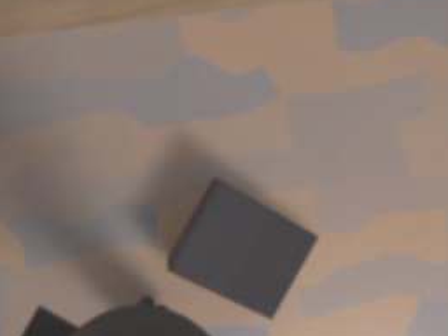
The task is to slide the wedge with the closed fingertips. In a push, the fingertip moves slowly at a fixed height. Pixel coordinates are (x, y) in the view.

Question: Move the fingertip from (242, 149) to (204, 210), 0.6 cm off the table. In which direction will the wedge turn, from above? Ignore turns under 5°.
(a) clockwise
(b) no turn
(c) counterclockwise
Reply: c
